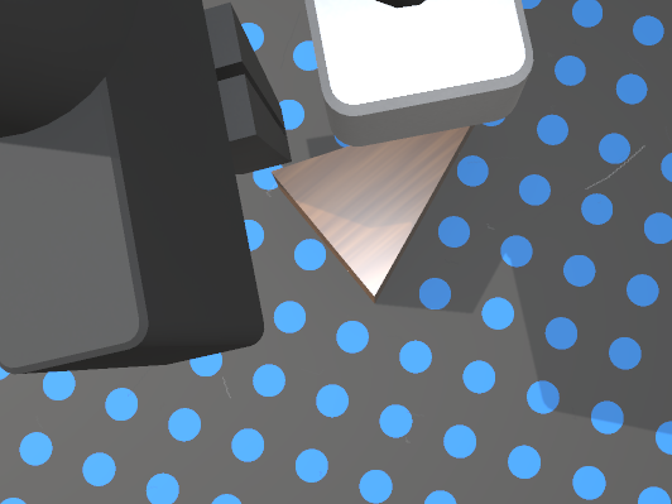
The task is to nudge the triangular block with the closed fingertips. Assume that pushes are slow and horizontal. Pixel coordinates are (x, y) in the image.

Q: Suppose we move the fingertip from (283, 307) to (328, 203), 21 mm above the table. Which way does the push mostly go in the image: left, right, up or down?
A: up

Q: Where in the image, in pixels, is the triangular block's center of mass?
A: (376, 197)

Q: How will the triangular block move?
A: It slides, and turns clockwise by about 25° (seen from above).
